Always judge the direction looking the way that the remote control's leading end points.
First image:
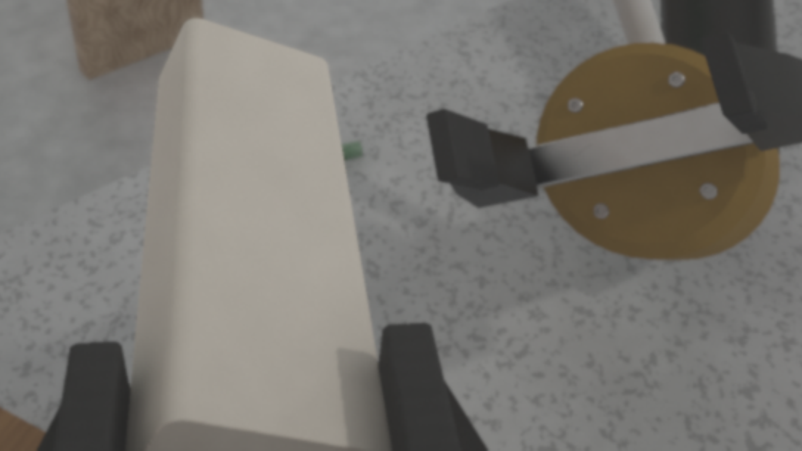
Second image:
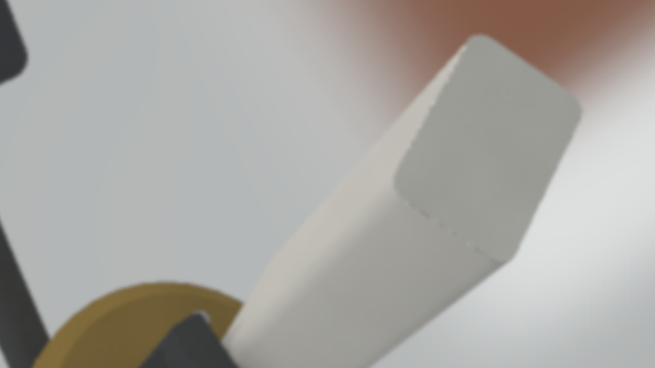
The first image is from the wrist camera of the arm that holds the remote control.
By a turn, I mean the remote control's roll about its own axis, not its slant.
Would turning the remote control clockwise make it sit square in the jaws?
no
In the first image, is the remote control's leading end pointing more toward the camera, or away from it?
away
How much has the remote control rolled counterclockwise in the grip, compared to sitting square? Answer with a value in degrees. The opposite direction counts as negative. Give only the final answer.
-24
